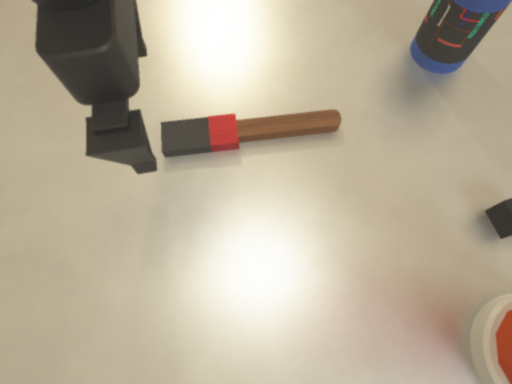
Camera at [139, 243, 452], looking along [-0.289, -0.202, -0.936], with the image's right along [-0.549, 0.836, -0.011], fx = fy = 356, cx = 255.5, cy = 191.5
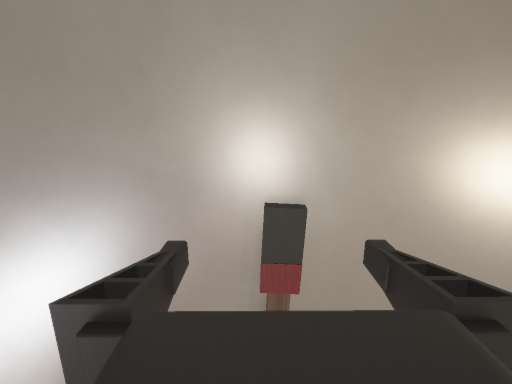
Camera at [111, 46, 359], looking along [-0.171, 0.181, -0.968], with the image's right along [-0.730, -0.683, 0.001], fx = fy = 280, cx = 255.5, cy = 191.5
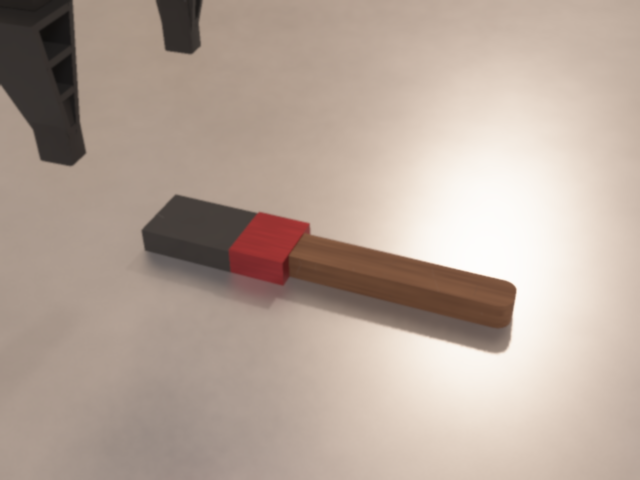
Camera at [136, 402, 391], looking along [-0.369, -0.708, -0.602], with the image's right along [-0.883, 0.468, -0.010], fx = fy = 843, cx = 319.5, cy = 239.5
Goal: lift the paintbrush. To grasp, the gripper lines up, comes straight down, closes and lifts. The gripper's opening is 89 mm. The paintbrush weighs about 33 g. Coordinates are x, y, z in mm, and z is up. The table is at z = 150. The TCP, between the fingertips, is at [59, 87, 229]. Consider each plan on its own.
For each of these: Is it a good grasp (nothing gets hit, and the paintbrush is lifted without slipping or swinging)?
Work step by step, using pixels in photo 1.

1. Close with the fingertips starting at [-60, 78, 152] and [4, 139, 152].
Open fingertips: [232, 62] and [246, 136]
Their height above the table: 2 mm
Way in: a finger hits the paintbrush at [239, 136].
Answer: No

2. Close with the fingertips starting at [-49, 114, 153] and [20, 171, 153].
Open fingertips: [255, 85] and [265, 164]
Their height above the table: 3 mm
Way in: clear.
The fingers overlap it by 9 mm from their tips.
Width at the pads: 19 mm
Once gripped, the pads press on it head-on.
Weight: about 33 g
Center of mass: [241, 130], 19 mm horizontally from the middle of where it's gripped
The pads can hold that.
Answer: Yes

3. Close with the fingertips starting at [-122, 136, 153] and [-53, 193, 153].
Open fingertips: [310, 46] and [325, 118]
Their height above the table: 3 mm
Way in: a finger hits the paintbrush at [320, 114].
Answer: No

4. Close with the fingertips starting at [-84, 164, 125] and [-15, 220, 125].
Open fingertips: [311, 99] and [326, 174]
Their height above the table: -25 mm
Way in: a finger hits the table at [306, 78].
Answer: No
